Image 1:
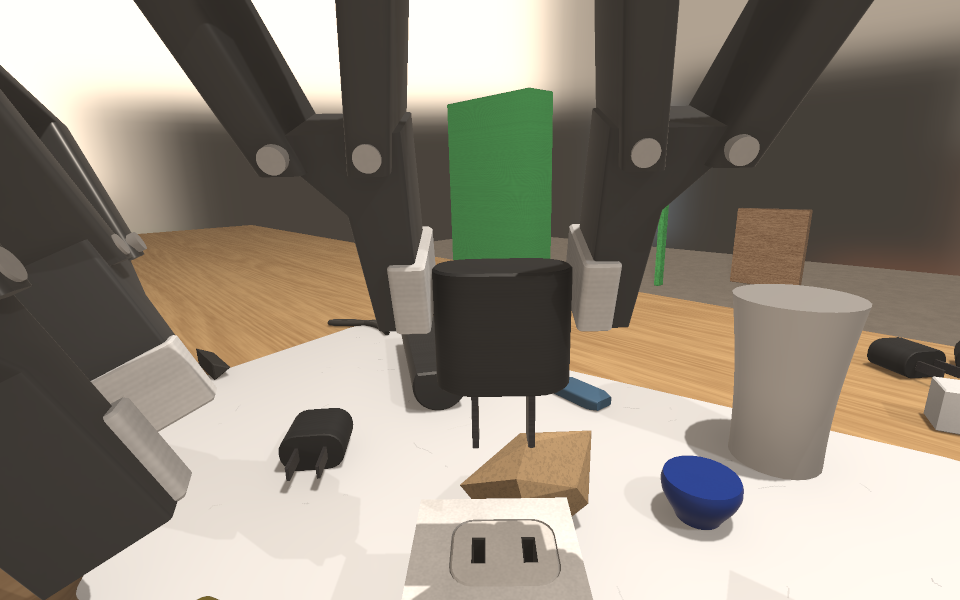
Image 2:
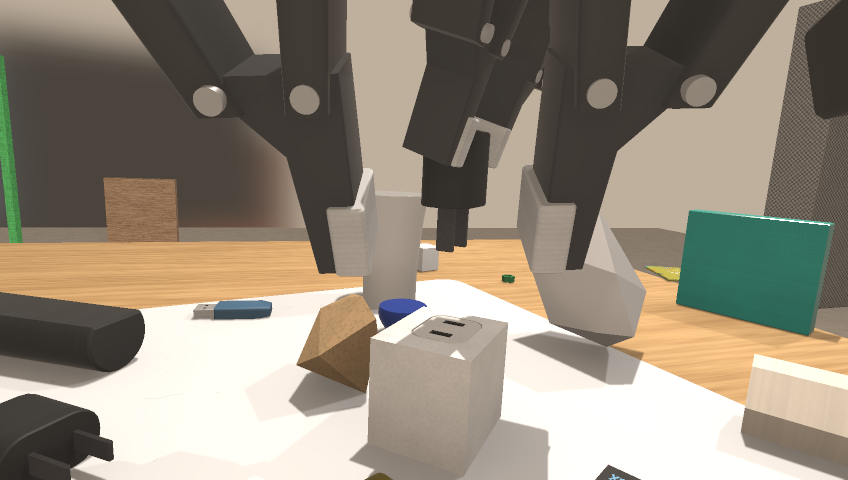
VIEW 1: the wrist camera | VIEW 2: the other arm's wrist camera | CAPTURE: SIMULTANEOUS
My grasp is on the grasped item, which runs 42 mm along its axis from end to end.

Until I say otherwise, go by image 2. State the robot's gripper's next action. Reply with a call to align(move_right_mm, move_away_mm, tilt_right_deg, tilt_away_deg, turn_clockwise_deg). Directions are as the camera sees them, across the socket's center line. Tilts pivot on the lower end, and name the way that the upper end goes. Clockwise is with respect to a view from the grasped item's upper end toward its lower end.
align(0.2, -0.2, 0, 0, 0)
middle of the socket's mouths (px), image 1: (503, 549)
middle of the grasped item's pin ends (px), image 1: (503, 441)
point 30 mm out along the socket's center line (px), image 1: (502, 442)
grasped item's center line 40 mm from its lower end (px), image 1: (501, 274)
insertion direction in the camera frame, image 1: [0.02, 0.97, 0.25]
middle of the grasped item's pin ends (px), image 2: (451, 248)
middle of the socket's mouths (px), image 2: (447, 328)
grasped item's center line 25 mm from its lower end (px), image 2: (455, 179)
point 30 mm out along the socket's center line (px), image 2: (452, 249)
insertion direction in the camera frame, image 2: [-0.05, 0.98, 0.17]
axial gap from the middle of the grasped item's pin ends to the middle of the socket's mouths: 30.2 mm
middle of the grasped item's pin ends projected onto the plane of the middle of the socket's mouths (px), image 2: (447, 328)
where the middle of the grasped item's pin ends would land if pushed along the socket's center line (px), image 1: (504, 548)
